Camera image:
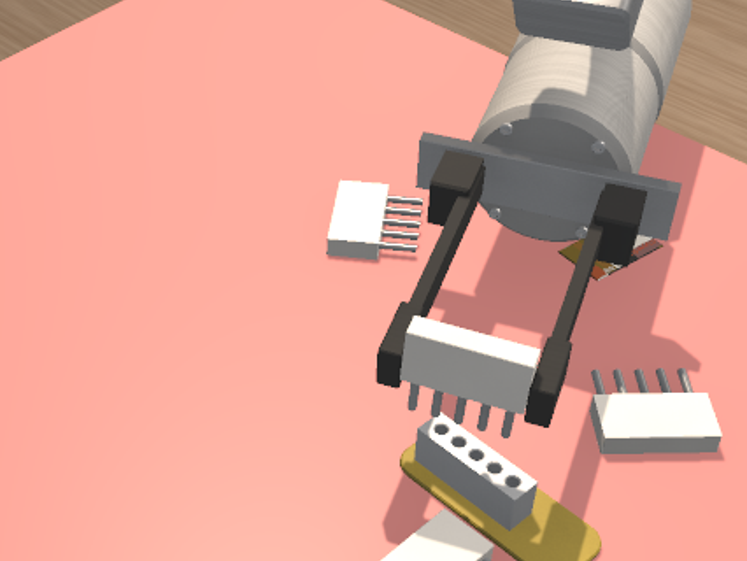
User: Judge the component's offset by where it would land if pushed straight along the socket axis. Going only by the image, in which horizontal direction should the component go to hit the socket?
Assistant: Rightward
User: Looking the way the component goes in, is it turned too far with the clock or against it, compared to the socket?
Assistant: Against it
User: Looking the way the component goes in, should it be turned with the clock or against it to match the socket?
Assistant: With it
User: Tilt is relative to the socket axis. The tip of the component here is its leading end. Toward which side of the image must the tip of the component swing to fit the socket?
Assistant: Right
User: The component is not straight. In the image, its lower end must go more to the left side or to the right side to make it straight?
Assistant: right
